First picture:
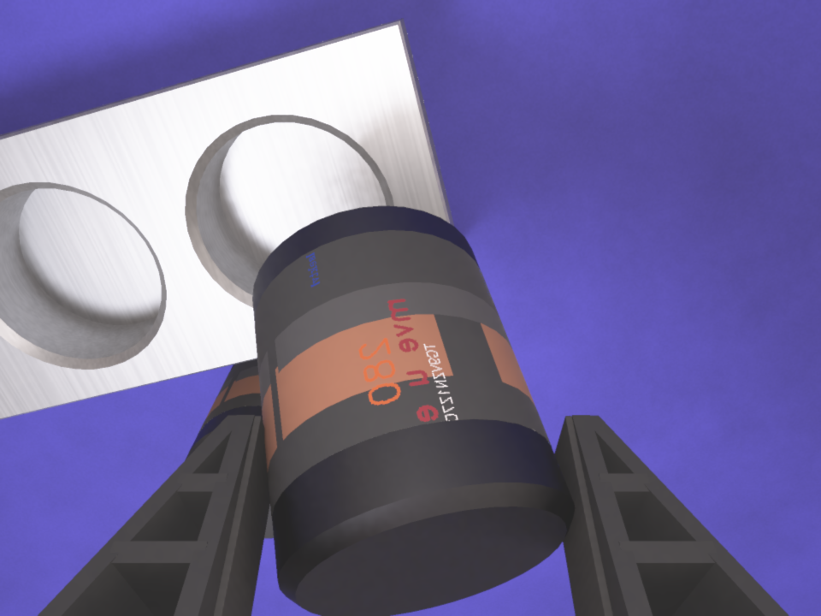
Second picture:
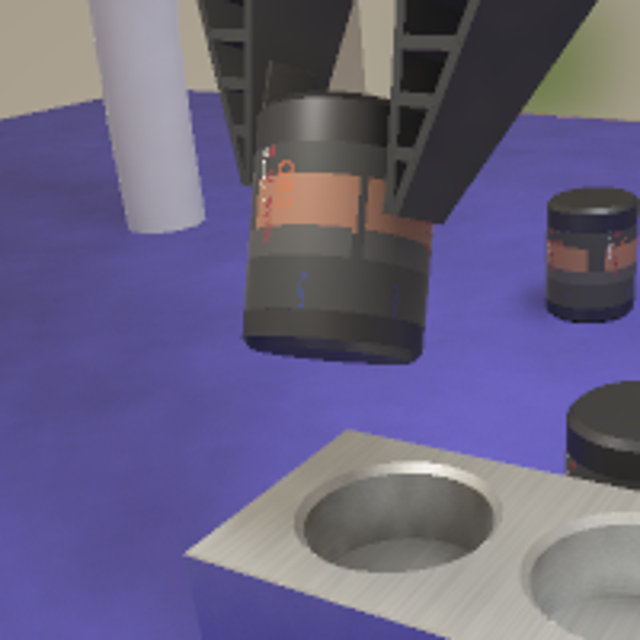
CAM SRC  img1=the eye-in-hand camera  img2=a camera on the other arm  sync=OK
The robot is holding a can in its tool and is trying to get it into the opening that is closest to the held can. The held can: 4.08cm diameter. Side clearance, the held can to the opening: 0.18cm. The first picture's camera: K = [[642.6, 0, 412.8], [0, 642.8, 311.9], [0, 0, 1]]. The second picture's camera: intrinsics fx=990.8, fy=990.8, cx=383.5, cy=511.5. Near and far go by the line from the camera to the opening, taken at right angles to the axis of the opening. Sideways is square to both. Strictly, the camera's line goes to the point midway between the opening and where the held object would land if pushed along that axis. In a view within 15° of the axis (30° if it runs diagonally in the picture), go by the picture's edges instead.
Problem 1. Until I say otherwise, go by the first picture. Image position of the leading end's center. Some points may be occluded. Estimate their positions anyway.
(365,284)

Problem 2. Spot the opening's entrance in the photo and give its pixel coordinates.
(291,223)

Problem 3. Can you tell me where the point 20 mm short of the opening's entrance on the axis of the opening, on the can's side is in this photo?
(273,253)

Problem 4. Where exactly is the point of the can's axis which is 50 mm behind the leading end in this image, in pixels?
(430,553)

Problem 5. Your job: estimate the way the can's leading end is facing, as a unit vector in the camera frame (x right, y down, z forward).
[-0.22, -0.75, 0.62]

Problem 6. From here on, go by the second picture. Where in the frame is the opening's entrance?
(397,512)

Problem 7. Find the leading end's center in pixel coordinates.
(332,356)

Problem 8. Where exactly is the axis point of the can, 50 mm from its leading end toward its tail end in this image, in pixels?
(349,130)

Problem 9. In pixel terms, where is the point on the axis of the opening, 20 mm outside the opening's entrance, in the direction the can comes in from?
(391,435)

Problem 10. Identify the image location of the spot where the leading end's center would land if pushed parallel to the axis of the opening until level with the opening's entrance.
(346,484)

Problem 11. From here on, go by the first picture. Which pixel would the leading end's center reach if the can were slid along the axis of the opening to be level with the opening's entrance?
(375,228)

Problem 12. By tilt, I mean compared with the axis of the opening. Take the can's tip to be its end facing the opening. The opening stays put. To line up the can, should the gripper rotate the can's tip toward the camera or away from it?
Rotate the tip 19° away from the camera.

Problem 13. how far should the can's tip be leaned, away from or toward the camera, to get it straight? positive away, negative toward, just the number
+19°

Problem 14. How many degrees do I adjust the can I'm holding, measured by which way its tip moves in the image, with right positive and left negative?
21°

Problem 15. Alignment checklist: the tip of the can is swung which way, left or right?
left

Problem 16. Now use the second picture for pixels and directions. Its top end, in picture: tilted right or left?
right

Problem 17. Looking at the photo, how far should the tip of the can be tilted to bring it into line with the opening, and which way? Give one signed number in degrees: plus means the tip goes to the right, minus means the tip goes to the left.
10°

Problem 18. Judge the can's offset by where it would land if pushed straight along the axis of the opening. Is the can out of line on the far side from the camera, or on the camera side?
On the far side from the camera, 16 mm.

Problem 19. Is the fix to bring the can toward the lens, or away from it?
Toward the lens, 16 mm.

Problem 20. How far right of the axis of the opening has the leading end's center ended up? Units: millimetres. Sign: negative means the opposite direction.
-12

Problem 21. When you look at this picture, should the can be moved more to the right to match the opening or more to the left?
right
